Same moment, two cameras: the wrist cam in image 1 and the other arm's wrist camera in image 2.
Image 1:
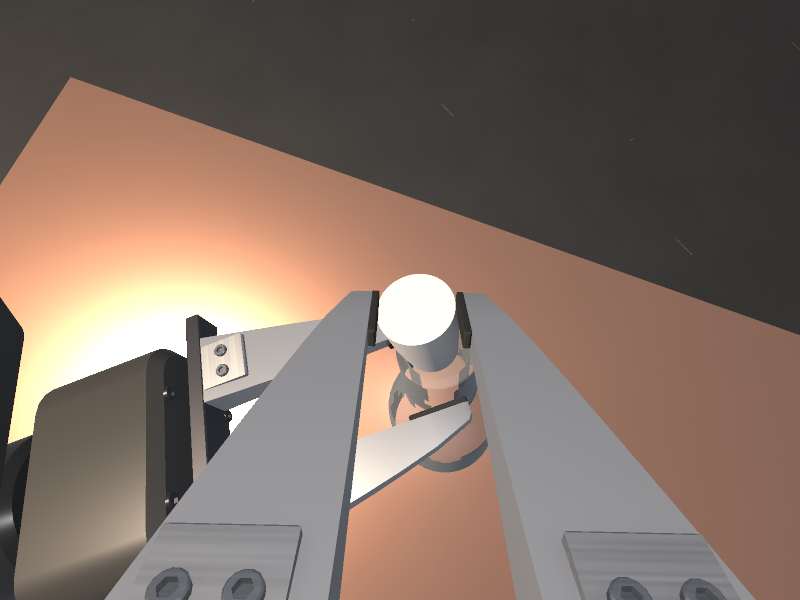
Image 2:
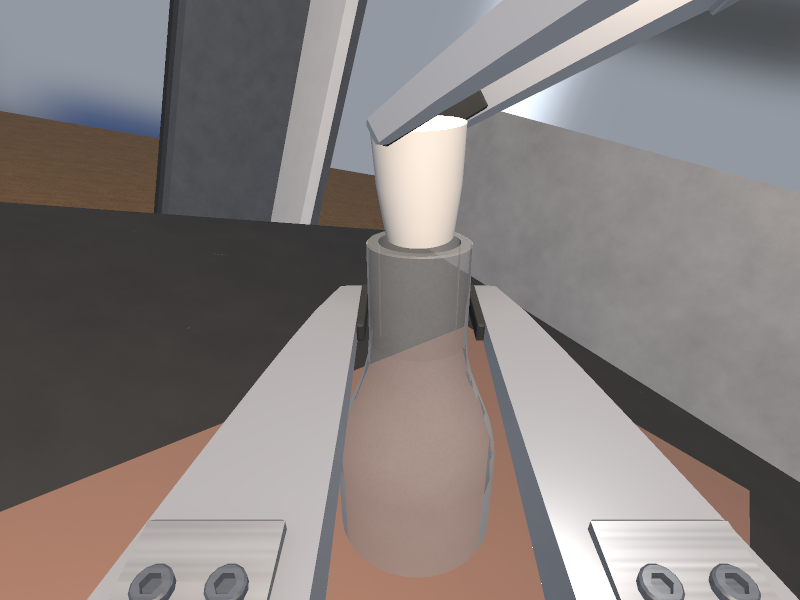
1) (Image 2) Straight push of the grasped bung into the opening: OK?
No. Tilt the grasped bung's back end 7 degrees away from the camera, pivoting on its leading end. Move the grasped bung 2 mm away from the camera. Then slide it straight in.
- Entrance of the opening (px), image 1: (437, 347)
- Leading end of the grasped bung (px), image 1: (431, 346)
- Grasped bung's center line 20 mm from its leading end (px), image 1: (418, 316)
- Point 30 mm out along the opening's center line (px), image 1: (433, 299)
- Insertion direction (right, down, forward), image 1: [0.10, 0.49, 0.87]
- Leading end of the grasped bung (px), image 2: (419, 235)
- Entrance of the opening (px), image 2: (419, 240)
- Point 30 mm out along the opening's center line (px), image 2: (421, 104)
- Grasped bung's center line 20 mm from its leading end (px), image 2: (418, 147)
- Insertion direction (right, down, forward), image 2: [0.00, 0.92, 0.40]
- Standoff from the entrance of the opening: 2 mm
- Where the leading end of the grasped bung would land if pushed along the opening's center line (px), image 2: (419, 242)
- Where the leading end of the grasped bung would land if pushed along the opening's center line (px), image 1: (432, 349)
